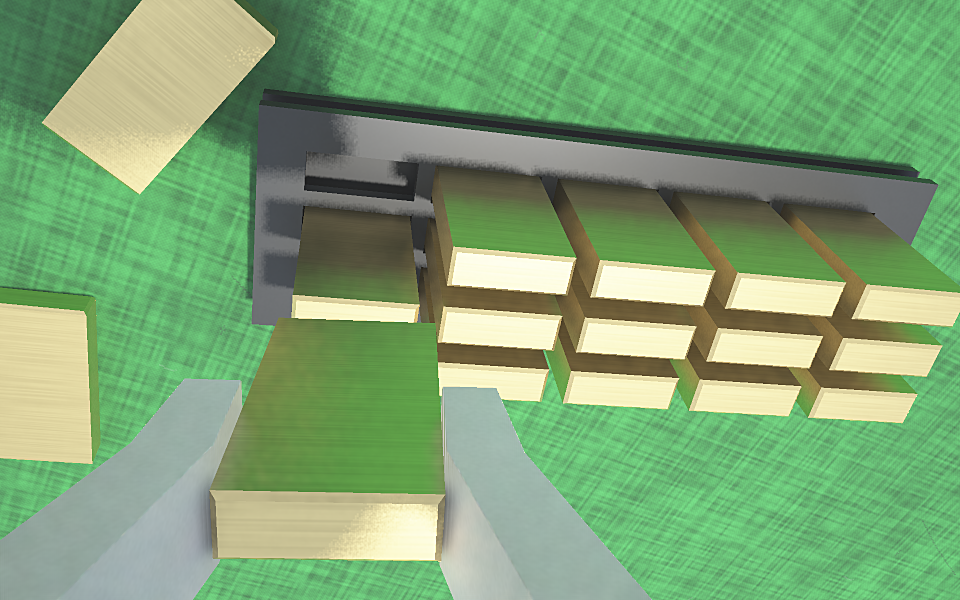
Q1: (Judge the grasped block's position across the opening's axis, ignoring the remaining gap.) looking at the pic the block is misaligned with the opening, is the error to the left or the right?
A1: to the left
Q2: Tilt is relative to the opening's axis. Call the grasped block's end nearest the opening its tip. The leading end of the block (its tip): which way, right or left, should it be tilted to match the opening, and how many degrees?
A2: Left, 3°
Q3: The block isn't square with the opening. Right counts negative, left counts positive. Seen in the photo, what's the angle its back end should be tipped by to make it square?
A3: -3°
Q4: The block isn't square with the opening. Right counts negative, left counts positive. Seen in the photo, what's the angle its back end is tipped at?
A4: 3°
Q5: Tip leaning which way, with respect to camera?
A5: Away from the camera.
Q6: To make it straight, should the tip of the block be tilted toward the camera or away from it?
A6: The tip should be tilted 10° toward the camera.
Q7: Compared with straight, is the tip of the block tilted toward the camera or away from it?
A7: The tip is tilted 10° away from the camera.
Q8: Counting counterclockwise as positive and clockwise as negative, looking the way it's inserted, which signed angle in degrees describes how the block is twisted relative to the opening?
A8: 4°
